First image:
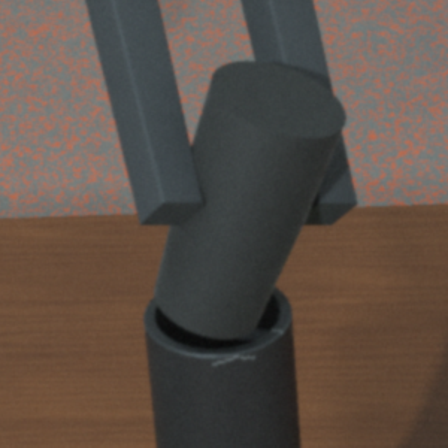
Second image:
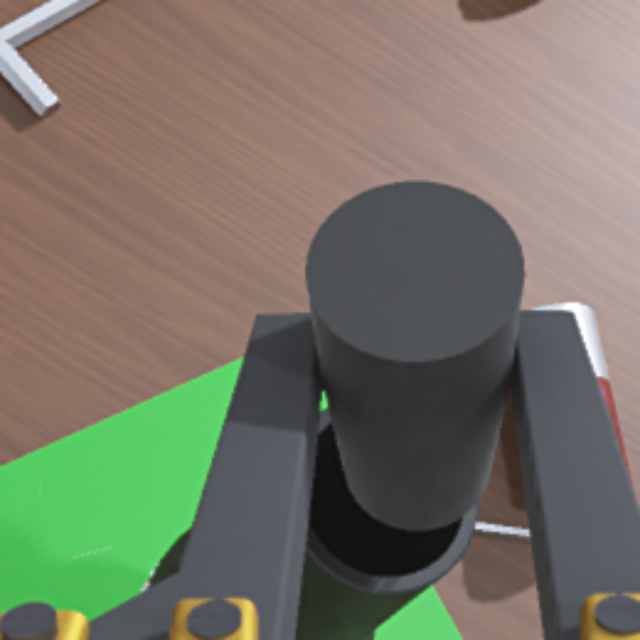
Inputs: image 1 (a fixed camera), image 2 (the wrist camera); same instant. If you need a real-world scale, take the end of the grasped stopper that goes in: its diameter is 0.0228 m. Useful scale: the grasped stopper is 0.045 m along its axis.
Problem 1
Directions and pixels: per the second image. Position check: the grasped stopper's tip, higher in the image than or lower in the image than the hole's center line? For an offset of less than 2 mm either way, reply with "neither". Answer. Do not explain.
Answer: Higher

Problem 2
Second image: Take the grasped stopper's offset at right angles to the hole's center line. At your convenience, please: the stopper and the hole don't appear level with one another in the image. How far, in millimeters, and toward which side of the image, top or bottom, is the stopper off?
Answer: Toward the top, 2.8 mm

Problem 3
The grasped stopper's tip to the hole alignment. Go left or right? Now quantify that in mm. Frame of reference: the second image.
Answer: Left, 3.3 mm

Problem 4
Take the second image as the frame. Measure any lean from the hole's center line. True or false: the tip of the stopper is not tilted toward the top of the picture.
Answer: True

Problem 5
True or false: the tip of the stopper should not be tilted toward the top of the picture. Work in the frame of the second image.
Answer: False
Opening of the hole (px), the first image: [217, 312]
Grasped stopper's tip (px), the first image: [205, 304]
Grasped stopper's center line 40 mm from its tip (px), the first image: [270, 122]
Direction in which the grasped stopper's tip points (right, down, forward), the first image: [-0.22, 0.85, 0.47]
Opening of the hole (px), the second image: [384, 490]
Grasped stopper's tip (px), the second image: [417, 461]
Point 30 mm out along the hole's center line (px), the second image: [457, 413]
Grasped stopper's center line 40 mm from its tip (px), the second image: [415, 292]
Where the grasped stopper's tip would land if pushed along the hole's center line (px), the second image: [407, 472]
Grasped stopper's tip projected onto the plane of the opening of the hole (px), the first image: [207, 325]

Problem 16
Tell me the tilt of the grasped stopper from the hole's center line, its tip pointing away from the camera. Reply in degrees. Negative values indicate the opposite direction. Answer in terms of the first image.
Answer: 1

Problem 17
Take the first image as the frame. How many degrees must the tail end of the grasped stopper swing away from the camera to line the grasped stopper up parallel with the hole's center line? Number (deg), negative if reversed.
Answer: 1
